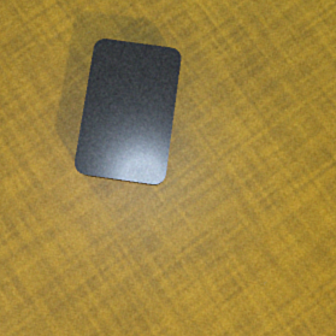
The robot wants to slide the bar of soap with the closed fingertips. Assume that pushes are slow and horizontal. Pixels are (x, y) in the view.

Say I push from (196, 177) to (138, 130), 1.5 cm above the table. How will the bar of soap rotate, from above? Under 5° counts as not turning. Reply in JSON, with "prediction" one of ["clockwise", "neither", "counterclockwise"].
{"prediction": "clockwise"}
